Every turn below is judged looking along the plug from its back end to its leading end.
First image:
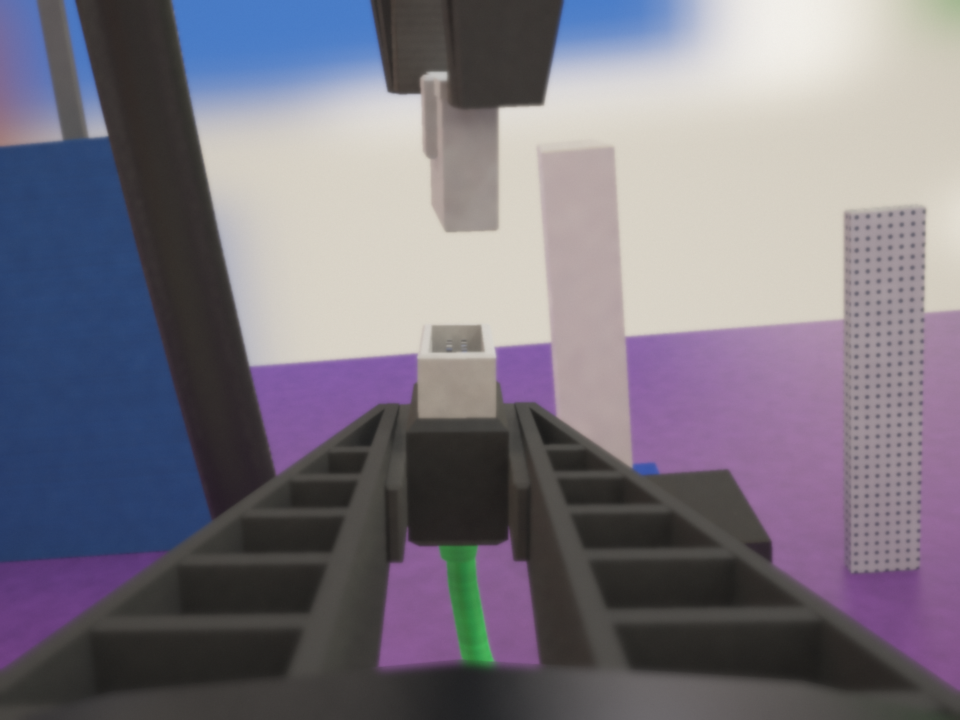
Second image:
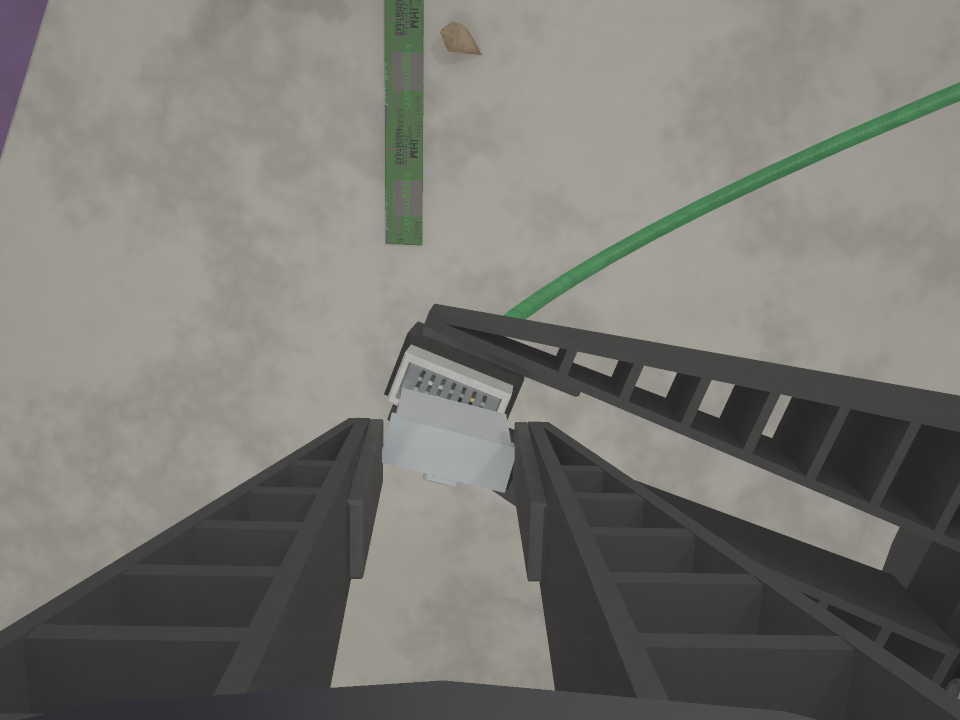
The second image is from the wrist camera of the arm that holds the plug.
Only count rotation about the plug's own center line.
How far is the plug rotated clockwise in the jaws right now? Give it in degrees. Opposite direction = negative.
13
